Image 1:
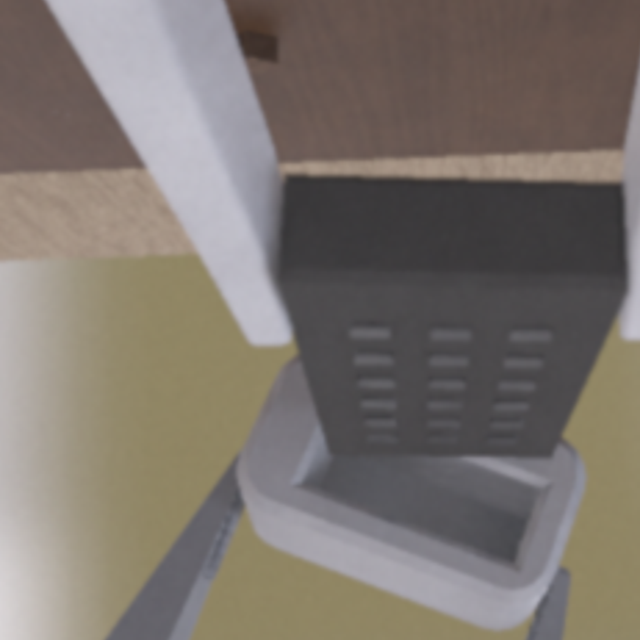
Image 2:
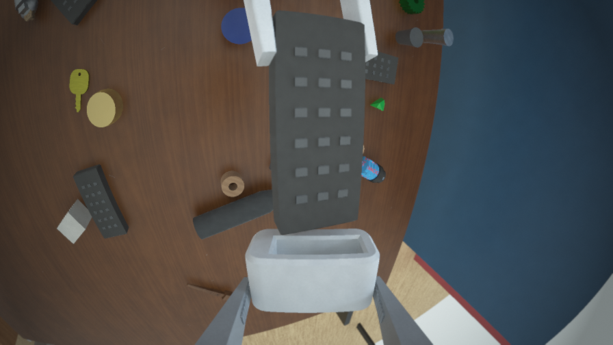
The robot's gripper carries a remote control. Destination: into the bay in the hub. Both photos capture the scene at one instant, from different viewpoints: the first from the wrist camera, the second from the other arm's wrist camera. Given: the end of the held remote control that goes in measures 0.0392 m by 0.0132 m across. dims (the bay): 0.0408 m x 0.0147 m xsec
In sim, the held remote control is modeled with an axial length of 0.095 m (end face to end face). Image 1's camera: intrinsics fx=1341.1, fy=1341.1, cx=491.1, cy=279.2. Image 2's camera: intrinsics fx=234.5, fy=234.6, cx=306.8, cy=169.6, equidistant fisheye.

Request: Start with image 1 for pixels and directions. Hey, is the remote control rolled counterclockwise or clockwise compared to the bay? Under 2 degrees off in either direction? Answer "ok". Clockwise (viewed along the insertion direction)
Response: counterclockwise
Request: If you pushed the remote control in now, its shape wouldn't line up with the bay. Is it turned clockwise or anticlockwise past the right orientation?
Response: It's turned anticlockwise past it.
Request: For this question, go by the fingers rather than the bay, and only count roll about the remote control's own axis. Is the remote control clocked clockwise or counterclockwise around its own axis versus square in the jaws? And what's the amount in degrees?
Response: 1 degree clockwise
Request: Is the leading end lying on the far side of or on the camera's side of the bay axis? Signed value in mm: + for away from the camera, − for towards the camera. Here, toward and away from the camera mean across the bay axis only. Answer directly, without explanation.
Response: 10
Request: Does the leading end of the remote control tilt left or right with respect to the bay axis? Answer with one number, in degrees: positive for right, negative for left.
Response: 1
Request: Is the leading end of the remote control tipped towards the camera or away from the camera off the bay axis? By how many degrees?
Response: 5 degrees away
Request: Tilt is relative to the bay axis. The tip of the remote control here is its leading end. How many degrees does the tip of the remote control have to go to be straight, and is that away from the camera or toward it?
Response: 5°, toward the camera
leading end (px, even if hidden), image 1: (441, 421)
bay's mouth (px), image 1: (422, 483)
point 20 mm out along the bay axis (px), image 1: (427, 451)
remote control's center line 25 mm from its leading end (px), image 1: (443, 385)
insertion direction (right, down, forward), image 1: [-0.08, 0.40, 0.91]
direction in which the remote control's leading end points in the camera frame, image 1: [-0.05, 0.33, 0.94]
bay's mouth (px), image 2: (318, 244)
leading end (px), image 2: (316, 222)
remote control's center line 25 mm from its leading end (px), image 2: (317, 174)
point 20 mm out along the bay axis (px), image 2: (318, 204)
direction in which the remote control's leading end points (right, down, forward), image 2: [0.00, 0.96, 0.28]
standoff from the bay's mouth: 7 mm
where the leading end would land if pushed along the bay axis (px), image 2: (316, 234)
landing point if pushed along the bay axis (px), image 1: (439, 432)
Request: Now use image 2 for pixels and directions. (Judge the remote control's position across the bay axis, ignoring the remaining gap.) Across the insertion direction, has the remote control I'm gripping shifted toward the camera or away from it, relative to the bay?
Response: It has shifted away from the camera.
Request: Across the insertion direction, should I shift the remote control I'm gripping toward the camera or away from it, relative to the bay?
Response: I should shift it toward the camera.
